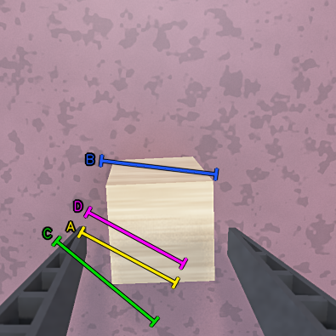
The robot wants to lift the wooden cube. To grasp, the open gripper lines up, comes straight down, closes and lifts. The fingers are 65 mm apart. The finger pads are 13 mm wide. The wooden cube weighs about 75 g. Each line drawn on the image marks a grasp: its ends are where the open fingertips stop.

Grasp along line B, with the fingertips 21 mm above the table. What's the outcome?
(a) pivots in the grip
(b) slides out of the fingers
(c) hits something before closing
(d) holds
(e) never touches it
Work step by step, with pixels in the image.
Open fingertips: (101, 160) and (216, 174)
Way in: clear.
The fingers overlap it by 29 mm from their tips.
Width at the pads: 51 mm
Once gripped, the pads press on it about 5° from head-on.
Weight: about 75 g
Center of mass: (157, 212), 24 mm horizontally from the middle of where it's gripped
The pads can hold that.
Answer: d
